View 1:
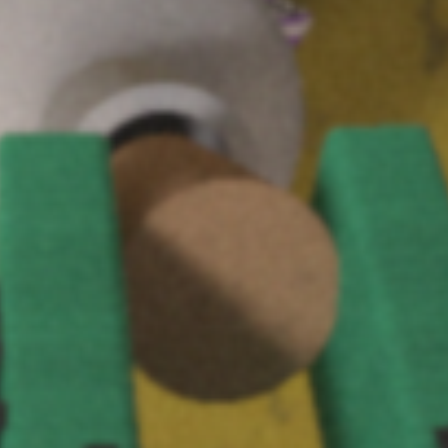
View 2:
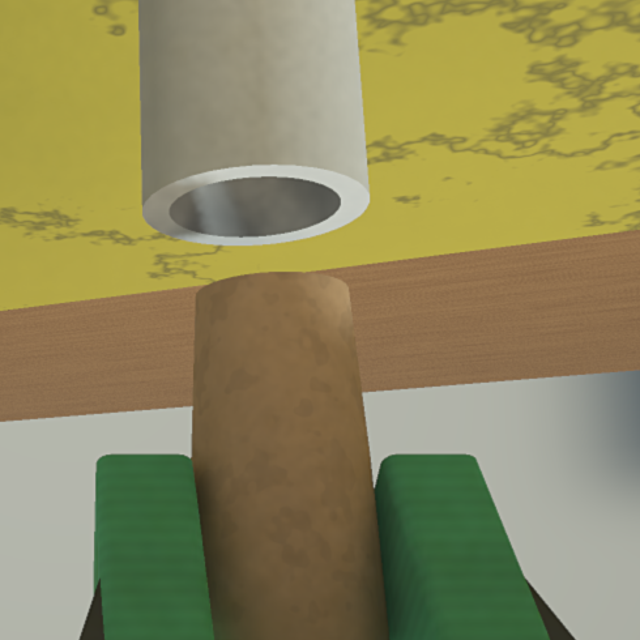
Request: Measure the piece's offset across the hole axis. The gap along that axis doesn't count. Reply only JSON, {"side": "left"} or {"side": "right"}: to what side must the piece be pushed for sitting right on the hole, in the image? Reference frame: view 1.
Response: {"side": "right"}
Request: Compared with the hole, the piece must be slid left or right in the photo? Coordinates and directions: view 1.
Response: Right
